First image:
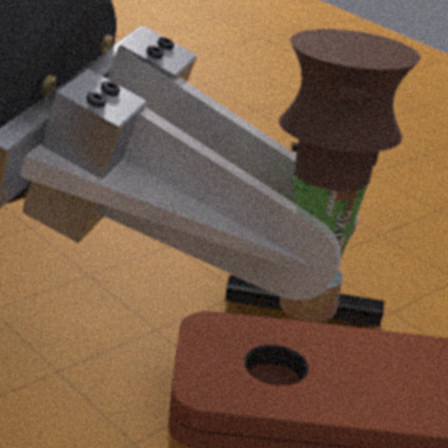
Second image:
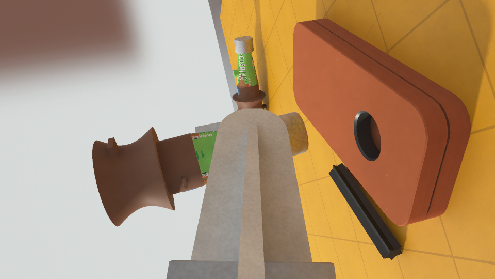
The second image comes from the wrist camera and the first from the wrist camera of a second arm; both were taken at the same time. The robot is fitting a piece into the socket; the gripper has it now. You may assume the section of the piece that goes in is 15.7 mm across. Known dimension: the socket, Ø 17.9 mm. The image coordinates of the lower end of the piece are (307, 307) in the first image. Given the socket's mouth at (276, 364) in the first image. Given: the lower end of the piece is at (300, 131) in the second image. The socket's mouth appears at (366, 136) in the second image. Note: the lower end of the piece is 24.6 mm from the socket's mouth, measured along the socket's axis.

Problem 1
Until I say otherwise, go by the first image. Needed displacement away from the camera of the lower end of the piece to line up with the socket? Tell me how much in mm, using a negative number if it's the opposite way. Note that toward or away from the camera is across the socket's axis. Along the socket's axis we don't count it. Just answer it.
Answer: 3.8

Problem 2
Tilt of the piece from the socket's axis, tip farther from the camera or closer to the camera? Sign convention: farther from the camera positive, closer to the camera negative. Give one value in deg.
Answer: -3

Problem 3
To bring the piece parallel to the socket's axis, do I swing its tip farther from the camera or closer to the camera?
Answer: farther

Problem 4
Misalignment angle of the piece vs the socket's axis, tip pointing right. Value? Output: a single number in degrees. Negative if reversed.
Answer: 1

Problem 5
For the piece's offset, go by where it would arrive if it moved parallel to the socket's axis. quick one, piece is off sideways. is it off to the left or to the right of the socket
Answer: to the right

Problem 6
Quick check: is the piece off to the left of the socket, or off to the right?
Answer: It's off to the right.
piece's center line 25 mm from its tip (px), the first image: (322, 225)
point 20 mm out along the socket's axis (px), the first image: (286, 309)
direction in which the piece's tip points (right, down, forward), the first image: [-0.10, 0.81, 0.58]
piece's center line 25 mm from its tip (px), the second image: (235, 149)
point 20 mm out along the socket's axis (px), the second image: (317, 146)
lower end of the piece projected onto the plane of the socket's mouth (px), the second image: (360, 119)
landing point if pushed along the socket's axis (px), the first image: (293, 376)

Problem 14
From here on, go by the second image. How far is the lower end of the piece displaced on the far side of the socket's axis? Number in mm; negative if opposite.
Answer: 1.5

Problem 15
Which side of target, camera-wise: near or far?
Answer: Far.
